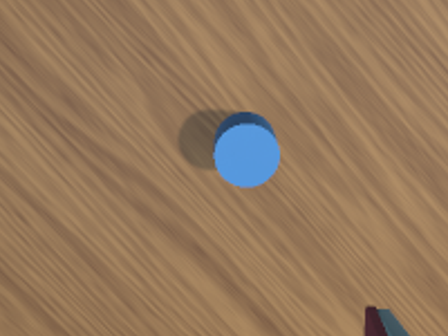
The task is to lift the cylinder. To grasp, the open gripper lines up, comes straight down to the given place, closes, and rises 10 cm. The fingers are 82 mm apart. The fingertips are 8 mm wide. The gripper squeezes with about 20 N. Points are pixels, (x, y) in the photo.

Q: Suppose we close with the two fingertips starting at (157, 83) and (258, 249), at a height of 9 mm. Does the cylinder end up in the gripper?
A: No.
